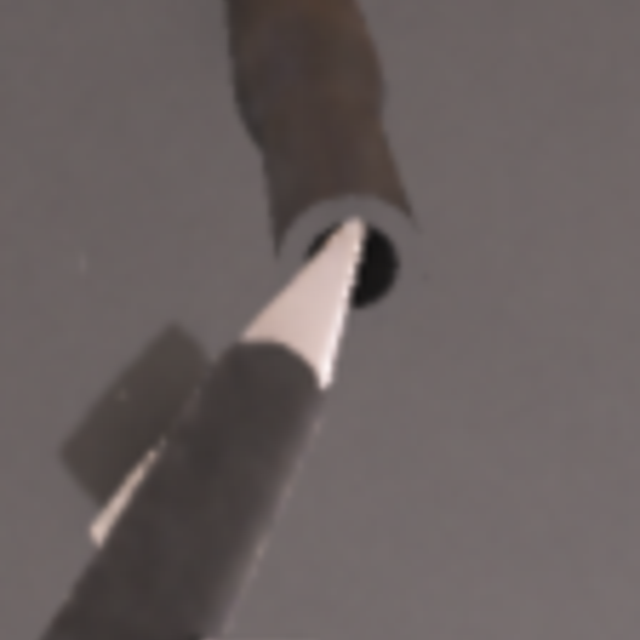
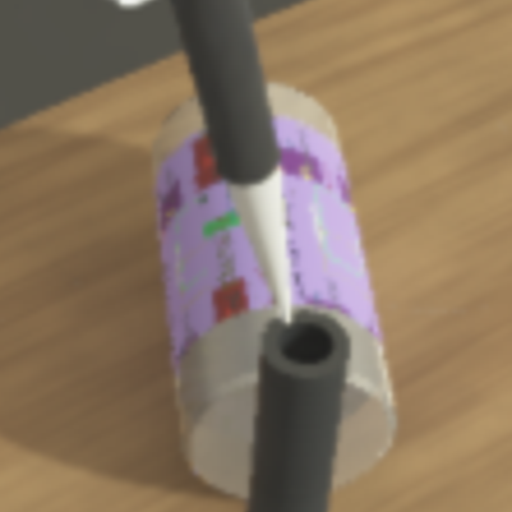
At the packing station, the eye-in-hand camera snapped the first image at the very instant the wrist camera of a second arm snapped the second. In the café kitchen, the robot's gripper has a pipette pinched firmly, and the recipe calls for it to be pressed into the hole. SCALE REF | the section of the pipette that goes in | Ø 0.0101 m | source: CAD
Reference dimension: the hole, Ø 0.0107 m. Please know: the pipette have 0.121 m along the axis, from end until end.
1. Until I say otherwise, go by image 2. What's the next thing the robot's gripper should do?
Tilt the pipette's back end 10° right and 10° away from the camera, pivoting on its tip. Move the pipette 0.0041 m right and 0.0035 m towards the camera. Then push it straight in.

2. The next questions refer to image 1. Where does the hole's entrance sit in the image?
(351, 266)

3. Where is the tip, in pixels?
(354, 228)

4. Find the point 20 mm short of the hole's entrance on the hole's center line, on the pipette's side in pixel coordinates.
(367, 333)

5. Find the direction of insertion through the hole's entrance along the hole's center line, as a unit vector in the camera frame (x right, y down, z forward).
[0.01, -0.36, 0.93]

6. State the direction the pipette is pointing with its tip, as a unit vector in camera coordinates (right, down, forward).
[0.25, -0.33, 0.91]

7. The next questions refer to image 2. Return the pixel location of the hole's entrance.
(305, 343)

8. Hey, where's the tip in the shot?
(286, 319)

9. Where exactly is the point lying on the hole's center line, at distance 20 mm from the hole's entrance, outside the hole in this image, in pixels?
(313, 268)

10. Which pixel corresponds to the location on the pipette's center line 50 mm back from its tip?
(247, 154)

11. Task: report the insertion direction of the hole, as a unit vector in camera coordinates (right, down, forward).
[0.01, 0.61, 0.79]

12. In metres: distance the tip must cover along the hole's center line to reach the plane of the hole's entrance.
0.0023 m

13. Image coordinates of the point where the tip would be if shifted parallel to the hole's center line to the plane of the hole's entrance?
(285, 327)

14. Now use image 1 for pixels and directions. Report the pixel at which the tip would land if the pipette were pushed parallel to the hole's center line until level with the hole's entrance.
(352, 221)

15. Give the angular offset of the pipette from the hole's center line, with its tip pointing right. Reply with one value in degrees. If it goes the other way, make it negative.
14

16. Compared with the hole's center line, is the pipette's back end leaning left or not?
Yes
